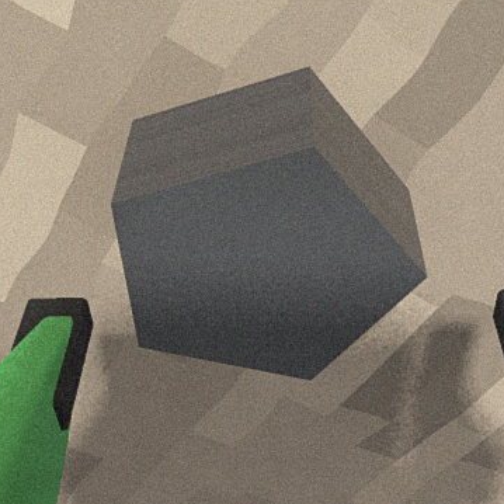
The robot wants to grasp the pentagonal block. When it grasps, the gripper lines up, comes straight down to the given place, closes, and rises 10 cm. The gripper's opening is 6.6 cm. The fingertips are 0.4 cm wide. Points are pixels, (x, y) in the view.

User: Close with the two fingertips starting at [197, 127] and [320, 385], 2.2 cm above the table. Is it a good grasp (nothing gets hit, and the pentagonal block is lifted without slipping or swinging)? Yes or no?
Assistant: Yes
